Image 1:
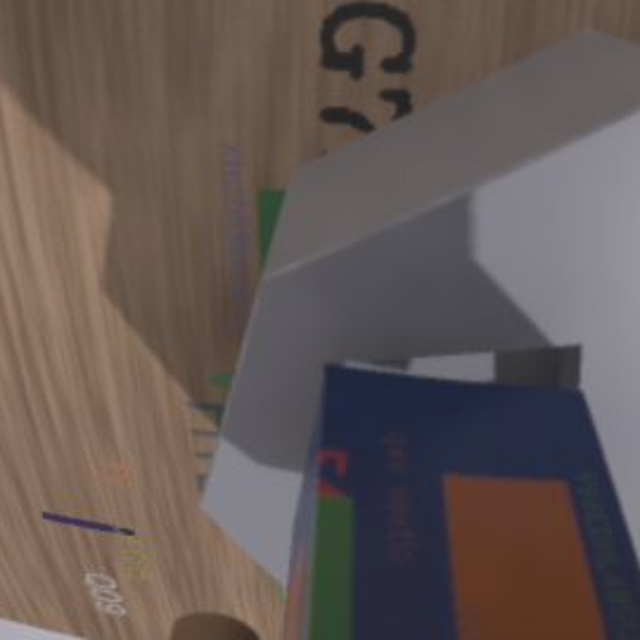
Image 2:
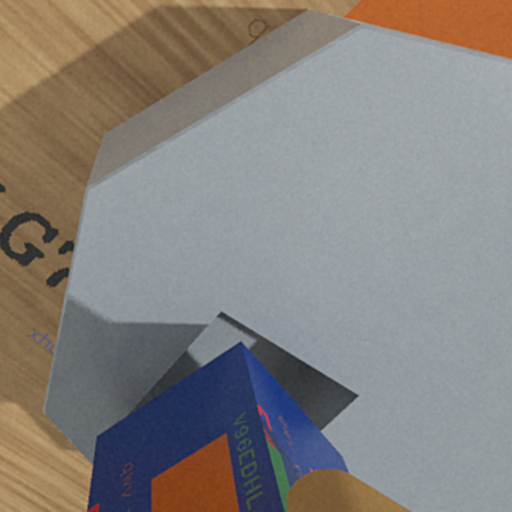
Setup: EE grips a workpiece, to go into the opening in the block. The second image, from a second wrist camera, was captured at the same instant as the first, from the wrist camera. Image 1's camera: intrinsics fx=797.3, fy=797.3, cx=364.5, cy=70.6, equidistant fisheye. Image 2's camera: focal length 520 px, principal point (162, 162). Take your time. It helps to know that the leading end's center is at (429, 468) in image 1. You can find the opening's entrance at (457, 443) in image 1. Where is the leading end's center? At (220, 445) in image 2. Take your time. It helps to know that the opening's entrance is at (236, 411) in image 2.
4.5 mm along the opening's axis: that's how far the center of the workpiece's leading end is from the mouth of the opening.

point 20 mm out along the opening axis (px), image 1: (464, 599)
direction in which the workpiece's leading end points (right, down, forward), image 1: [0.00, -0.32, 0.95]
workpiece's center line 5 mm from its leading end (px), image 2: (225, 476)
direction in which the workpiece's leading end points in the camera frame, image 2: [-0.02, -0.30, 0.95]
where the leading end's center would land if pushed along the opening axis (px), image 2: (217, 420)
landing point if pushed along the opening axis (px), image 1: (429, 437)
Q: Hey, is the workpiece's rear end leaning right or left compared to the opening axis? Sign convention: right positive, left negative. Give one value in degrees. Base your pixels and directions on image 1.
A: 3
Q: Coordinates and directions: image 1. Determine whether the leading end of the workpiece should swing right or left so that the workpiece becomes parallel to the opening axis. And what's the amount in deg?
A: 3° right
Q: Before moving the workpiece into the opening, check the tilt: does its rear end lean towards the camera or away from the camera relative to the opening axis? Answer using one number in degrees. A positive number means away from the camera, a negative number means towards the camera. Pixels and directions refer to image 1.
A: -1
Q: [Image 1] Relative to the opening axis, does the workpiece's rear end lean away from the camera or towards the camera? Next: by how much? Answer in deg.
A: 1° towards
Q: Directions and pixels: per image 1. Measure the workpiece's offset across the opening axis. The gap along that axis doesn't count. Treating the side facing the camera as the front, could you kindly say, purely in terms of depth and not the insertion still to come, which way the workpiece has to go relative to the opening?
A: Toward the back
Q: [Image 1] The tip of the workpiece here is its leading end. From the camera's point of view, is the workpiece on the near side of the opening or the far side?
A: The near side.
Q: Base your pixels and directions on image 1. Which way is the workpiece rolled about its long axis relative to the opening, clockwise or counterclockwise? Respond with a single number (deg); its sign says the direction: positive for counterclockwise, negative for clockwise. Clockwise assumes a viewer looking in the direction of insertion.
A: -16
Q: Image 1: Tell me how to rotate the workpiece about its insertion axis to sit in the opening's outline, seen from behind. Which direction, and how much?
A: Counterclockwise, 16 degrees
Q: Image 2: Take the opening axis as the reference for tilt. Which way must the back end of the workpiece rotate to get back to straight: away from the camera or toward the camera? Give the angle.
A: Away from the camera, 3°
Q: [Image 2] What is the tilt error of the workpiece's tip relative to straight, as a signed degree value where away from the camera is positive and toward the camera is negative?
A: +3°
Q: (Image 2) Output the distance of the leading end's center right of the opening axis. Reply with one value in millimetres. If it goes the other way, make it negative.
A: -3.0
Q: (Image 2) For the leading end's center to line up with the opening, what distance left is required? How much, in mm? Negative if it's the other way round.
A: -3.0
